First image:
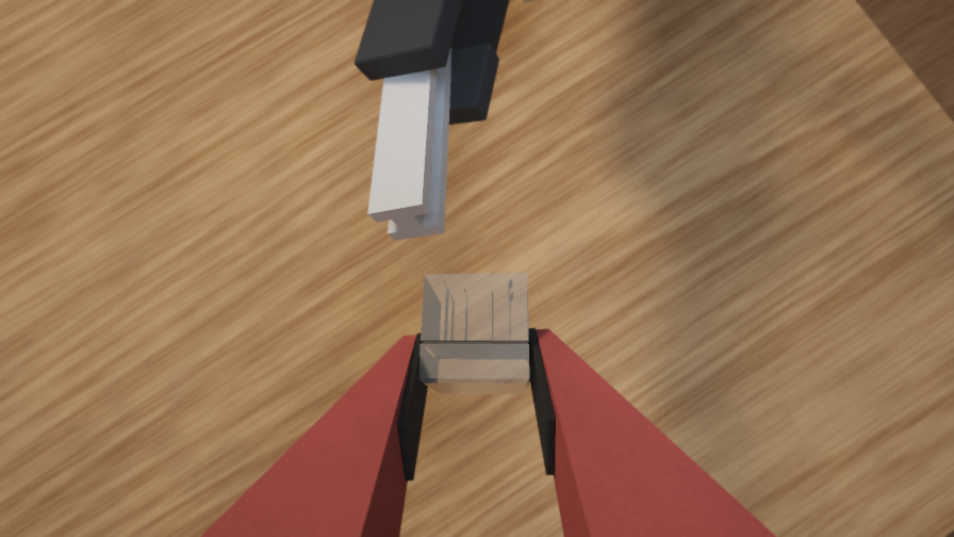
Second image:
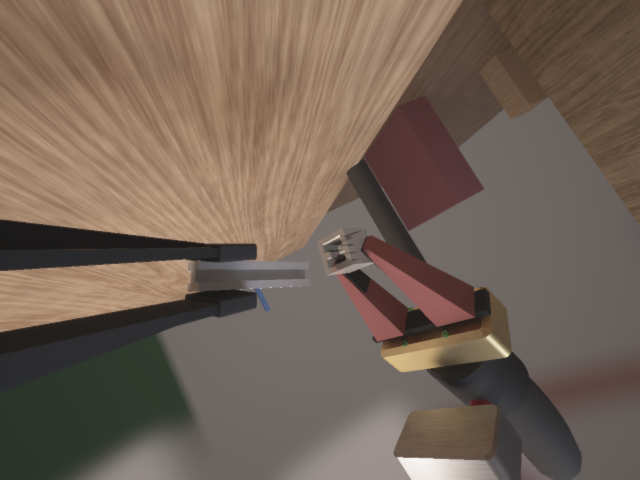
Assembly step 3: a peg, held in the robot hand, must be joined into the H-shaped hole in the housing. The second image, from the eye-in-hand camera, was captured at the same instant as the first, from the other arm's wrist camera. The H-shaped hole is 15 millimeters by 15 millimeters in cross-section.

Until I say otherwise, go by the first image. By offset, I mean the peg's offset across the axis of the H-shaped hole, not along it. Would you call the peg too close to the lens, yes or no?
Yes
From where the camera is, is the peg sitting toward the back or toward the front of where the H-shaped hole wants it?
front
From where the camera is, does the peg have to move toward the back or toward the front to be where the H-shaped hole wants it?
back
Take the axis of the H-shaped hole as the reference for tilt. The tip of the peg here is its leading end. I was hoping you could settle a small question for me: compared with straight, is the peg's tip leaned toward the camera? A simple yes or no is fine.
Yes
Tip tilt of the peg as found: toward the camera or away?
As found, the tip is tilted 4.6° toward the camera.
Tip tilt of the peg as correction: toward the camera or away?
As correction, the tip should be tilted 4.6° away from the camera.
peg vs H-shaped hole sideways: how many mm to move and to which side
19.2 mm, right
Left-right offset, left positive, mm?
19.2 mm
